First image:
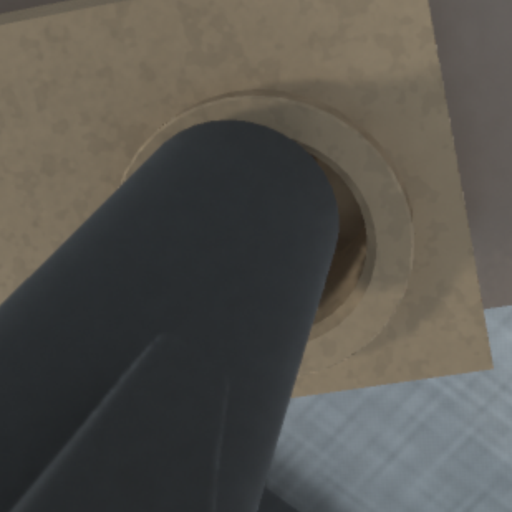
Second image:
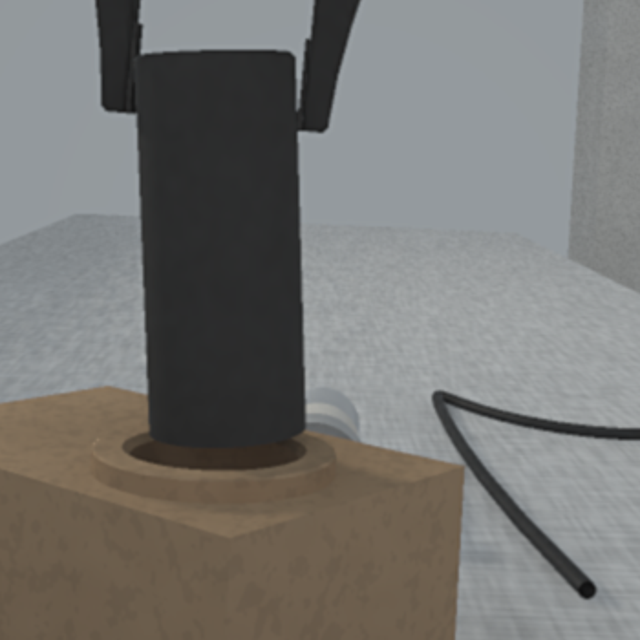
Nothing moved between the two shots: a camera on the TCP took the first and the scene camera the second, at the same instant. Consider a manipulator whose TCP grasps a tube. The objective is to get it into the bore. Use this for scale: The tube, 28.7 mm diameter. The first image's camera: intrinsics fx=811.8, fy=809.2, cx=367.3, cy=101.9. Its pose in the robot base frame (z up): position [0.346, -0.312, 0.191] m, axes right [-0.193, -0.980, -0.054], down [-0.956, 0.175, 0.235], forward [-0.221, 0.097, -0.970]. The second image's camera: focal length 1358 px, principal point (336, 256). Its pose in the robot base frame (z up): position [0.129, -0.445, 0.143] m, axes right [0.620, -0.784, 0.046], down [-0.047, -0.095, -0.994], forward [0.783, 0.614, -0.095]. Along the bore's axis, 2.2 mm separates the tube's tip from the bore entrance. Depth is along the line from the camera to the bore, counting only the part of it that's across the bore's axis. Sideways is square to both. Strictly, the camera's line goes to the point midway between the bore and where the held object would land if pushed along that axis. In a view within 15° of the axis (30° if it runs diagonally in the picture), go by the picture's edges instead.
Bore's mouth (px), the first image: (260, 244)
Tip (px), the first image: (236, 217)
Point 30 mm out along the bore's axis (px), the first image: (209, 358)
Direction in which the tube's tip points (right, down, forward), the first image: [0.10, -0.29, 0.95]
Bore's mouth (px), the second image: (214, 447)
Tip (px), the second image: (228, 429)
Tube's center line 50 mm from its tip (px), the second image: (218, 155)
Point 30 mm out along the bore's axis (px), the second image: (221, 281)
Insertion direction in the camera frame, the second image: [-0.05, 0.99, 0.10]
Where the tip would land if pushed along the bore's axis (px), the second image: (227, 440)
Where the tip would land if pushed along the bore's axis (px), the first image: (239, 212)

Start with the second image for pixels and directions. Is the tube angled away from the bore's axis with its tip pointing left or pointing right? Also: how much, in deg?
Right, 4 degrees

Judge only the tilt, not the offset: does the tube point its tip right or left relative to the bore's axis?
Right

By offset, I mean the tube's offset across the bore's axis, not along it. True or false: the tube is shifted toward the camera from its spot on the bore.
False

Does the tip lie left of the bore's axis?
No

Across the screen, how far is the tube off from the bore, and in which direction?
2.3 mm to the right
